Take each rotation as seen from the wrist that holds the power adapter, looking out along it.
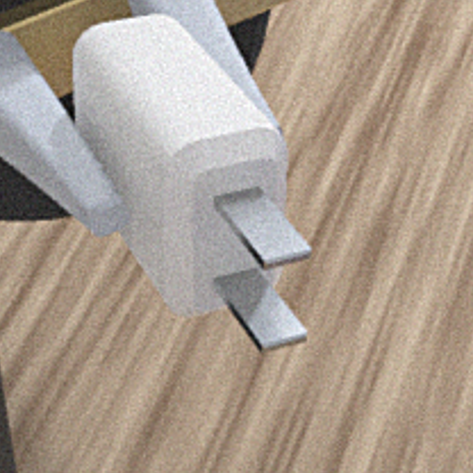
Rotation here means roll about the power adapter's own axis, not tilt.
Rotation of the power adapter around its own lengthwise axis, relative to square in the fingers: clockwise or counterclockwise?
counterclockwise
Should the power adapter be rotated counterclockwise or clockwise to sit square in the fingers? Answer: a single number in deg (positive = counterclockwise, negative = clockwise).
-14
